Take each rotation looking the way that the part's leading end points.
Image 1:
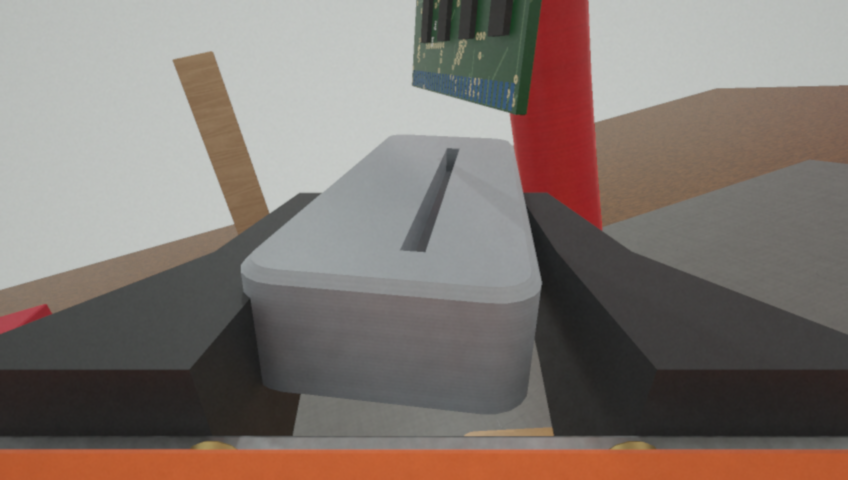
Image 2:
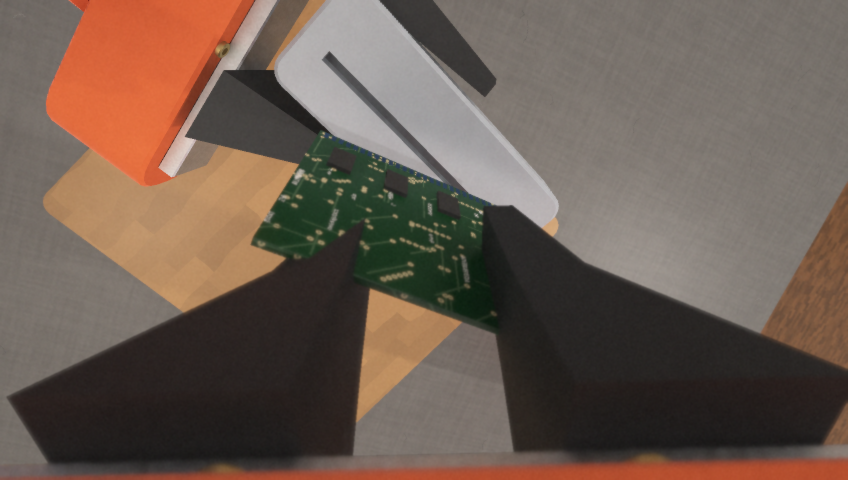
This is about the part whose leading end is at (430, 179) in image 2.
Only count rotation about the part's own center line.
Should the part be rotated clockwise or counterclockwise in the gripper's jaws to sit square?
counterclockwise
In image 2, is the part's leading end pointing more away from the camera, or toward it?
away
